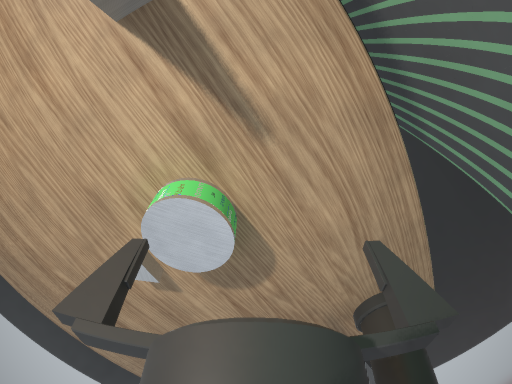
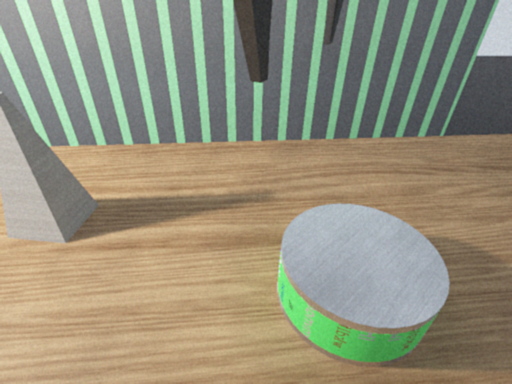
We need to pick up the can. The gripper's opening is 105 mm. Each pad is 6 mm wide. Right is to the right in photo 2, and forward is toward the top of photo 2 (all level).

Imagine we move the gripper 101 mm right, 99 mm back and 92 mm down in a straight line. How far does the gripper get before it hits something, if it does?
All the way
